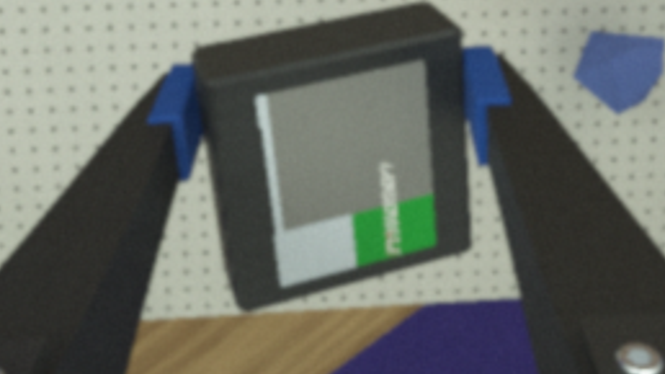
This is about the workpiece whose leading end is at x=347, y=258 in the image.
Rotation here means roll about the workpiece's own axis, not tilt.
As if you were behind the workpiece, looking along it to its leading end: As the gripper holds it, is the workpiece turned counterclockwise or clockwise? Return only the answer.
Counterclockwise
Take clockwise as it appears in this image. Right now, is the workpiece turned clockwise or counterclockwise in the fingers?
Counterclockwise
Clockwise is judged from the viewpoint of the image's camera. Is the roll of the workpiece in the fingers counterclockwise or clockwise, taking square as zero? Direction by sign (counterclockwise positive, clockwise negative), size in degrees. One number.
18
